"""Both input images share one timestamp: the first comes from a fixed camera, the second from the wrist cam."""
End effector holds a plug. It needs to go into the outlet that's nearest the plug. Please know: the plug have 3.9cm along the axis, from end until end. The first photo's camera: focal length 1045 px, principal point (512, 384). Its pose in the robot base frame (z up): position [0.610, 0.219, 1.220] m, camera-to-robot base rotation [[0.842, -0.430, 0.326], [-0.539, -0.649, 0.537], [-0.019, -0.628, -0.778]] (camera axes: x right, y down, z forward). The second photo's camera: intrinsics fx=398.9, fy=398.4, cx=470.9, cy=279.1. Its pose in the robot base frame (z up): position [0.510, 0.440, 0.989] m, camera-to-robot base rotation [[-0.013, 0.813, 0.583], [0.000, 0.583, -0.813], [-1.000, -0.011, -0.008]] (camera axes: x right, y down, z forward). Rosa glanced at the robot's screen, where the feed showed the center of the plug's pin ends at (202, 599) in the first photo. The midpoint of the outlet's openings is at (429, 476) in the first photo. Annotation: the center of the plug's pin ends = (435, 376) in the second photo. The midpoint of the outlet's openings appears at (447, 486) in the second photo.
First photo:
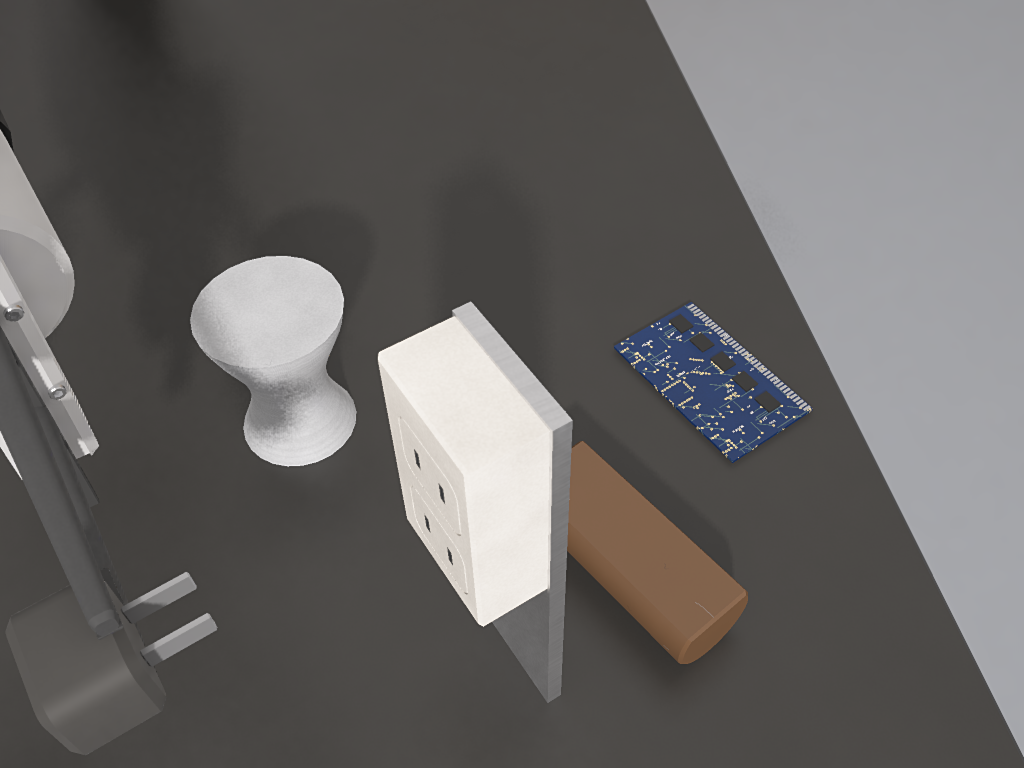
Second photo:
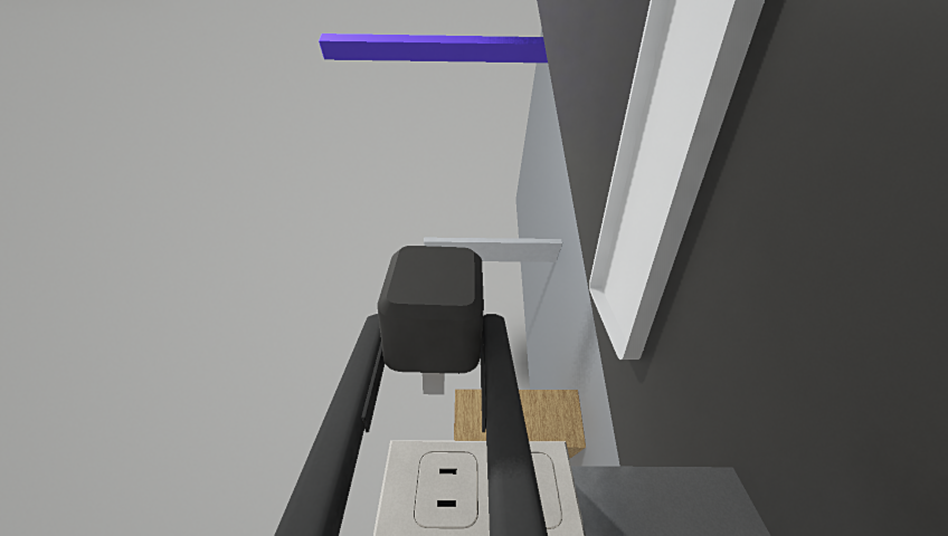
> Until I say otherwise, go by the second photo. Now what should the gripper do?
Move the plug 2.2 mm to the right and 2.7 mm toward the viewer. Then push it straight in.
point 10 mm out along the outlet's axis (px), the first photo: (395, 494)
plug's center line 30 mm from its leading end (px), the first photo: (79, 668)
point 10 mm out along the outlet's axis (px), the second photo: (446, 473)
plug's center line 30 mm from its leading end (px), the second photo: (434, 301)
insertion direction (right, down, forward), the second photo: [-0.01, 0.81, 0.58]
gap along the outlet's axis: 62.4 mm
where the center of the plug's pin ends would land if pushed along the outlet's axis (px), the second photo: (441, 480)
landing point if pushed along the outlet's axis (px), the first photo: (433, 477)
